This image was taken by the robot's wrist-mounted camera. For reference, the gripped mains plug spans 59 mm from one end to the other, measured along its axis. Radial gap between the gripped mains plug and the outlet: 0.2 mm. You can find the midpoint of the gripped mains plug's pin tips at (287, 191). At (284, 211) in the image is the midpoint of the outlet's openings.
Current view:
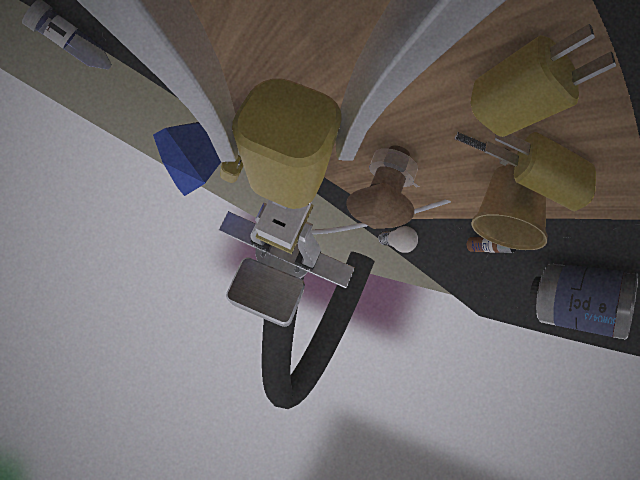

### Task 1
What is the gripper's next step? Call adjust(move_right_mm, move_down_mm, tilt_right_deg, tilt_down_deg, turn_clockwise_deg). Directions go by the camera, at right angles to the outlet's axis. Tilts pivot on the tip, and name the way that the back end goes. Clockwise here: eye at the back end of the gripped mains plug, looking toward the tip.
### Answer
adjust(-1.5, 0.3, 0, 0, 0)
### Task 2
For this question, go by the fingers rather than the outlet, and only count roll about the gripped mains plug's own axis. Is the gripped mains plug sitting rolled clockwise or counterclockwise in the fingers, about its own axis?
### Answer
clockwise
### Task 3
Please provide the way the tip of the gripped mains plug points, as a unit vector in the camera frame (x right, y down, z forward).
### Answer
[-0.10, 0.17, 0.98]
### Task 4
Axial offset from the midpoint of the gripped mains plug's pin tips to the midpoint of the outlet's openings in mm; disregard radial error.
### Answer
Unclear from nearly end-on: roughly 17 to 35 mm. A look from the side would settle it.
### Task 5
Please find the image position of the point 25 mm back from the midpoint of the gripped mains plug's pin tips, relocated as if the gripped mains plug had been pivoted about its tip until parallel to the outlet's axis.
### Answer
(286, 168)
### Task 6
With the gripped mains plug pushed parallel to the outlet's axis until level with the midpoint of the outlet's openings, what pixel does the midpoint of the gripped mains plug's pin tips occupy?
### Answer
(287, 211)
